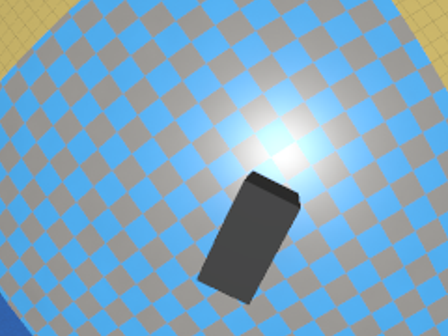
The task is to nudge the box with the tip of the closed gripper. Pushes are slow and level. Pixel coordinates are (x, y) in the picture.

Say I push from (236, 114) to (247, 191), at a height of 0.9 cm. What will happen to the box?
It slides, and turns clockwise by about 5° (seen from above).
